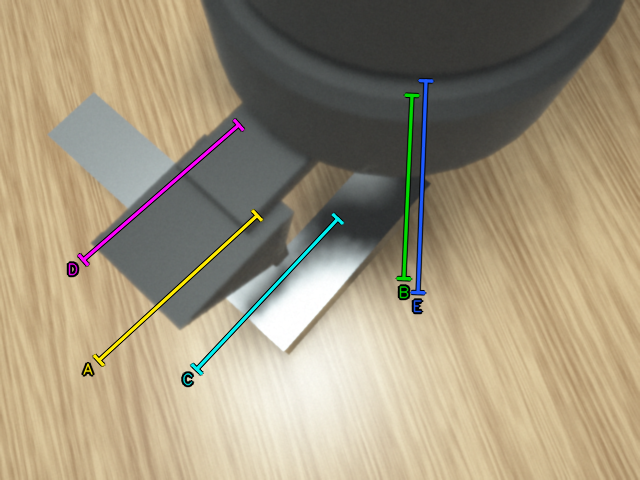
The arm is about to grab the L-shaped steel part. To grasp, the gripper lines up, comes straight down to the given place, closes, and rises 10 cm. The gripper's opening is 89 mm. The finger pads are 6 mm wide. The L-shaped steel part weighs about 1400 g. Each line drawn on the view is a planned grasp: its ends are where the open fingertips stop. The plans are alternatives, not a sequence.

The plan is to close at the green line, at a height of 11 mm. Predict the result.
It slips out as the fingers close.

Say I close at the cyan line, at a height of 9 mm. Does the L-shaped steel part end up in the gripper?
No

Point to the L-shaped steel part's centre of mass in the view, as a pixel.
(243, 225)

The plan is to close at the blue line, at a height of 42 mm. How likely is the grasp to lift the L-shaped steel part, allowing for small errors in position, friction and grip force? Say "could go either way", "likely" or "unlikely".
unlikely

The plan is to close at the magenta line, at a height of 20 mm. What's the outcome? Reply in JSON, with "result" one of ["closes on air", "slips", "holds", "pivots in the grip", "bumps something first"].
{"result": "pivots in the grip"}
